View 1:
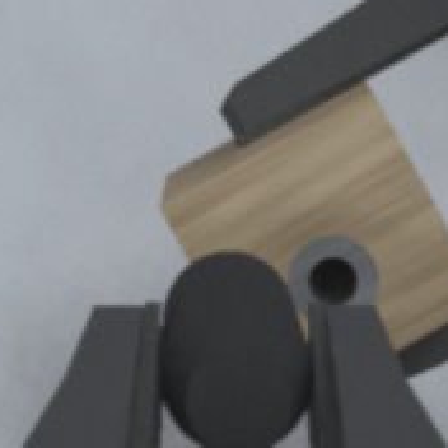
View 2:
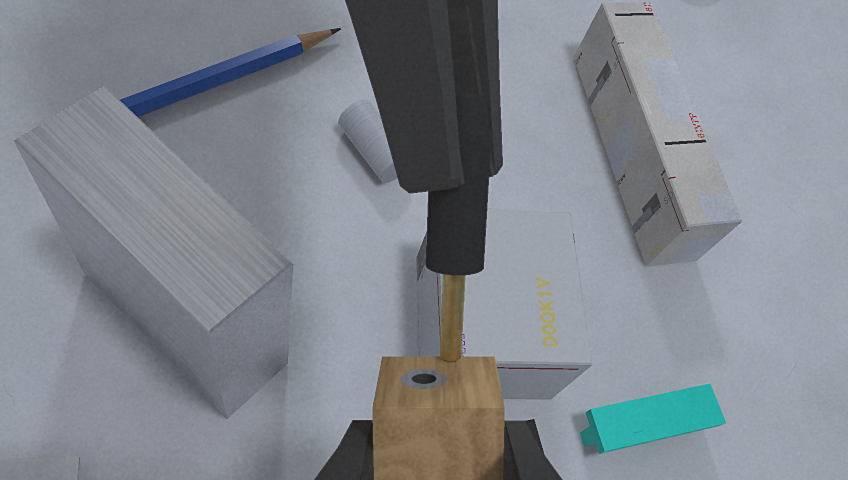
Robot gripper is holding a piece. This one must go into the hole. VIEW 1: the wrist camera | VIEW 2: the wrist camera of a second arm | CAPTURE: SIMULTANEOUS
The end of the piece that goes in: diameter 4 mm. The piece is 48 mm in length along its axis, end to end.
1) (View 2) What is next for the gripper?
Tilt the piece's tail end 2 deg left and 3 deg farther from the camera, pivoting on its tip. Shift the piece 4.7 mm left and 8.3 mm closer to the camera. Then guide it straight in.
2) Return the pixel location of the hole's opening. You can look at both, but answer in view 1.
(333, 281)
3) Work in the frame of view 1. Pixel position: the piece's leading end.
(224, 281)
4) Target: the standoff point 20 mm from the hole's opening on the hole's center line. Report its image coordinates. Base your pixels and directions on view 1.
(346, 336)
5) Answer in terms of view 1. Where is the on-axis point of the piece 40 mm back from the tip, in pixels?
(236, 374)
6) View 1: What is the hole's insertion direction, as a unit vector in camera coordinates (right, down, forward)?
[0.01, 0.01, 1.00]
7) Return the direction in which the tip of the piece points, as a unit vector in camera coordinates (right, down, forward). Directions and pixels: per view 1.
[-0.02, 0.07, 1.00]
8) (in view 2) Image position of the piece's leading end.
(450, 359)
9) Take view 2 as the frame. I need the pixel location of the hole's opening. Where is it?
(424, 378)
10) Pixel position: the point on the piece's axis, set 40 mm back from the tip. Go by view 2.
(460, 141)
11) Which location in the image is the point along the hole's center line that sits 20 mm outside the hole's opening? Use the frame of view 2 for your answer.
(423, 267)
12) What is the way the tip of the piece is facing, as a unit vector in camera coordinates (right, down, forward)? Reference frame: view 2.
[-0.03, 0.96, 0.29]
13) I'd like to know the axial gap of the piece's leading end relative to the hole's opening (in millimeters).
0.2 mm
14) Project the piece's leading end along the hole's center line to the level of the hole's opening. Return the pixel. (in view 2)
(450, 360)
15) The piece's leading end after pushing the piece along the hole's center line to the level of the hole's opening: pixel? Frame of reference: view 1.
(224, 280)
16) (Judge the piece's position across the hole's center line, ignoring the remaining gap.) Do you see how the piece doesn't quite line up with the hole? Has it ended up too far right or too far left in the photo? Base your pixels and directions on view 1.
It's ended up too far left.
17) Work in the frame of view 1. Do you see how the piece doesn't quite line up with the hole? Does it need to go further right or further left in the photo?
It needs to go further right.
